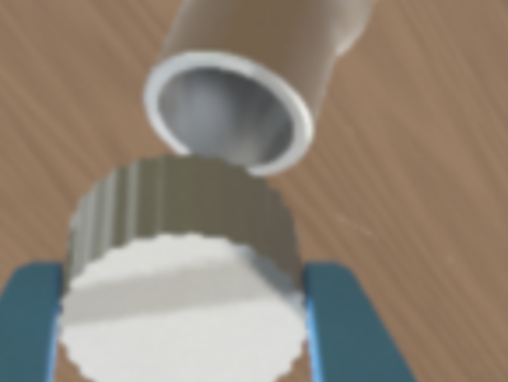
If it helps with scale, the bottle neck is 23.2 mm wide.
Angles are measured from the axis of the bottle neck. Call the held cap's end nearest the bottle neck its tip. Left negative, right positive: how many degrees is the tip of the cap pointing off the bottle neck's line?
-14°
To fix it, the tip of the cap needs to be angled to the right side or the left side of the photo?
It needs to be angled to the right side.
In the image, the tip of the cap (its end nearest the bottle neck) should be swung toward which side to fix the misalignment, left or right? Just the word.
right
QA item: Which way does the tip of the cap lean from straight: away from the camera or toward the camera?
The tip leans 15° away from the camera.
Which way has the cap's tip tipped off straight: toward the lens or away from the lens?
Away from the lens, by 15°.
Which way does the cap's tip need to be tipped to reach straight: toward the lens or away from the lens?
Toward the lens, by 15°.
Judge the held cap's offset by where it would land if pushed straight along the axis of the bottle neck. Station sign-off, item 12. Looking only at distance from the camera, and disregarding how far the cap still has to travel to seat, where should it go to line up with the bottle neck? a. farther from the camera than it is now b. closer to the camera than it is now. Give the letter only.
b
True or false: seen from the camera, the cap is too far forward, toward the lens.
False
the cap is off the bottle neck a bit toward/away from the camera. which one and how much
away, 2.1 mm
